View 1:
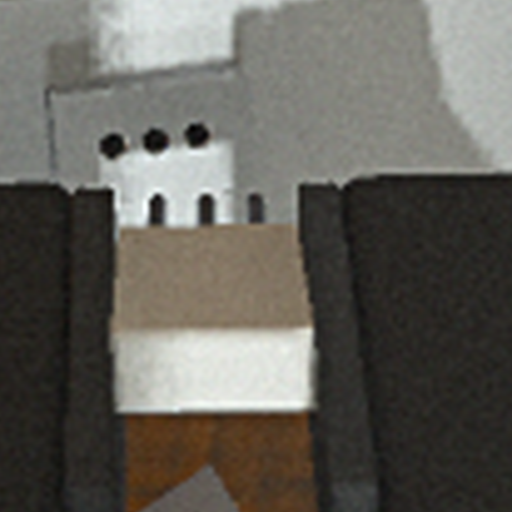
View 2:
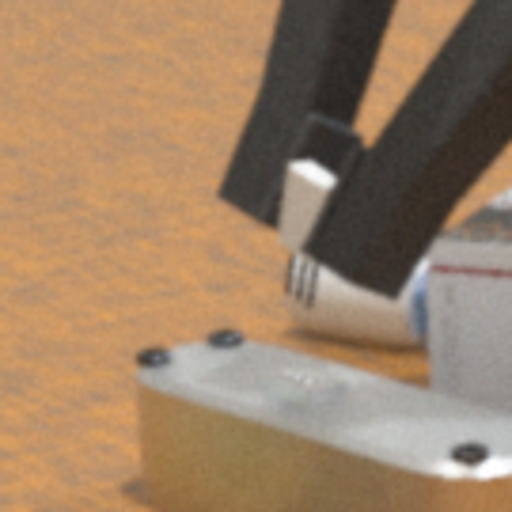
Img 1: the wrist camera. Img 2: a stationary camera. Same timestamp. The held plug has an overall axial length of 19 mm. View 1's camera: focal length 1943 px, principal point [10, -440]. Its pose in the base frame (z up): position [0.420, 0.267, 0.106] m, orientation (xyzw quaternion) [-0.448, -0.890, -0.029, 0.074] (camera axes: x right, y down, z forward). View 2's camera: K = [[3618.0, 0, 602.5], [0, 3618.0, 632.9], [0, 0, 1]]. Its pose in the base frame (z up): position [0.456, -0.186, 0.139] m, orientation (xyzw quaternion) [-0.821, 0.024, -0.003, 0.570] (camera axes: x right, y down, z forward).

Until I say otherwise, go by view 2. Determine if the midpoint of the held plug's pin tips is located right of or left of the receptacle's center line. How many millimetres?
0.0 mm

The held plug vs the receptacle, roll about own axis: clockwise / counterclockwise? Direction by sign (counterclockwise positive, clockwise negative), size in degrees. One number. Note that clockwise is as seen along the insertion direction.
-2

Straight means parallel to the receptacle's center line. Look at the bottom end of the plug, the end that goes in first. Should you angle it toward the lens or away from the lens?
toward

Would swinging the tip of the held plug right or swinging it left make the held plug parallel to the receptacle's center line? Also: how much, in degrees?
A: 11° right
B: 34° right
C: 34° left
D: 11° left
A
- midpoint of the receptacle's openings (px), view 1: [155, 140]
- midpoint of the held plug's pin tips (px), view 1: [206, 202]
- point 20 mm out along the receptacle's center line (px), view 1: [252, 257]
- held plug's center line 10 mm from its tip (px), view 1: [210, 282]
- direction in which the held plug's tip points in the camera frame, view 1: [0.08, -0.05, 1.00]
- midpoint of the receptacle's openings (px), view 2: [302, 378]
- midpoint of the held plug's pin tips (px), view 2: [298, 300]
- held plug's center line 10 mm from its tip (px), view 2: [308, 235]
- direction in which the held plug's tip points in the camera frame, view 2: [-0.18, 0.86, 0.47]
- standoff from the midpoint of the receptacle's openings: 11.4 mm
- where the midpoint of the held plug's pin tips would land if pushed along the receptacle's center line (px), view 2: [302, 378]
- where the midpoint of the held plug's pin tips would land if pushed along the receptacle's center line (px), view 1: [155, 141]

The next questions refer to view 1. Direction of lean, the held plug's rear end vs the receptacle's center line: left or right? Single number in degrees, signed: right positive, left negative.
-14
